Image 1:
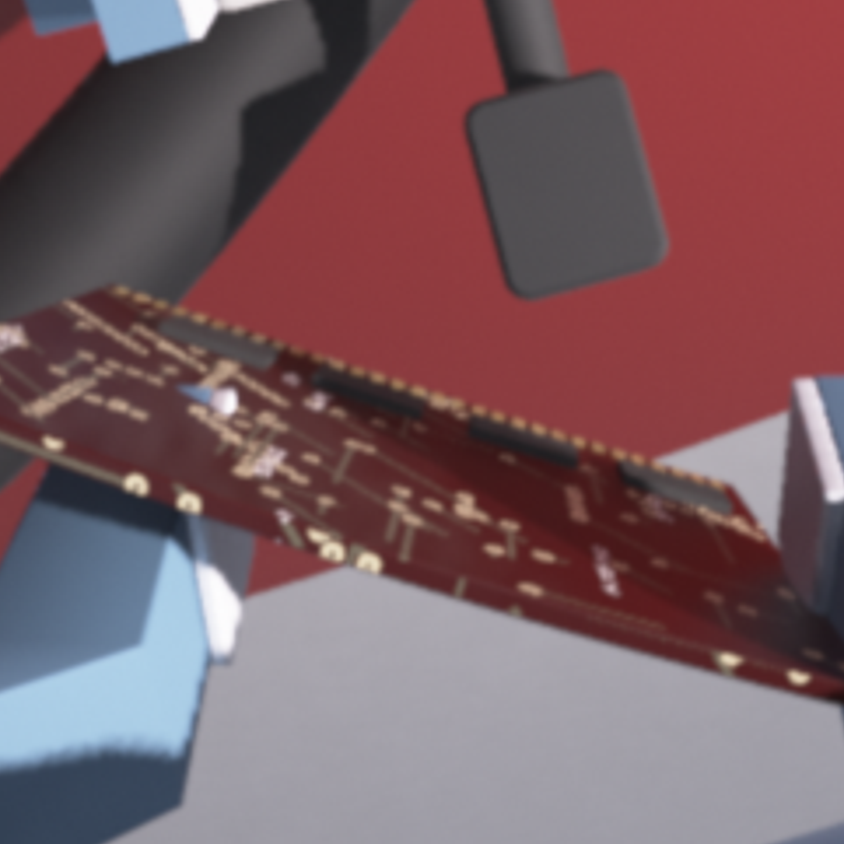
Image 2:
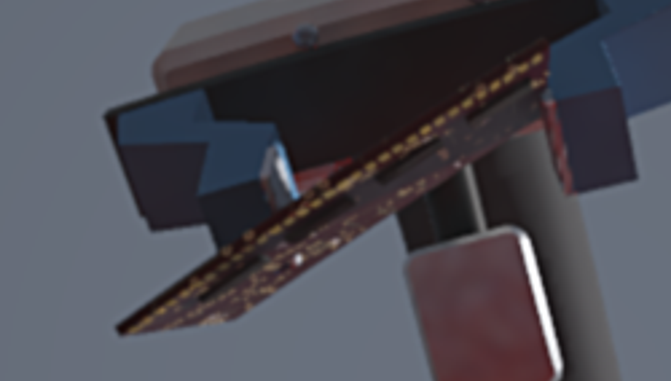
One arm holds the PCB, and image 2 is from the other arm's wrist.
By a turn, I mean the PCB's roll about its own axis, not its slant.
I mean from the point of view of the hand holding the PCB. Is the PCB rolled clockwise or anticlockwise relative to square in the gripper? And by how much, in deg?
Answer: Clockwise, 19°
